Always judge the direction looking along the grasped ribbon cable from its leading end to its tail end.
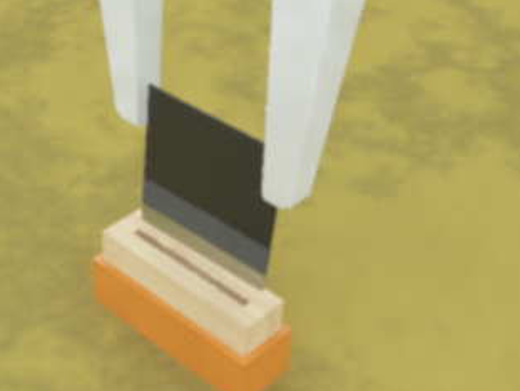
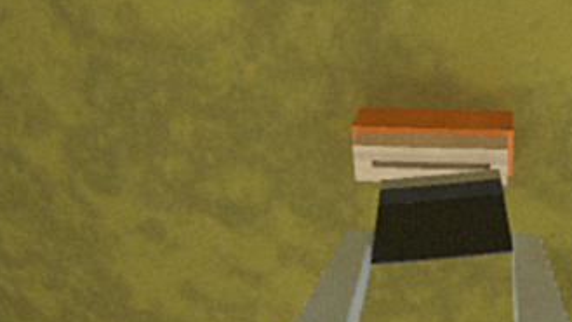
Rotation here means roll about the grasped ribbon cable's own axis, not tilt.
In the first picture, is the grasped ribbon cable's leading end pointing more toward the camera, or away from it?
Away
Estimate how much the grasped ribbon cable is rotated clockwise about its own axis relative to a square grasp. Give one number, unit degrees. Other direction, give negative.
6
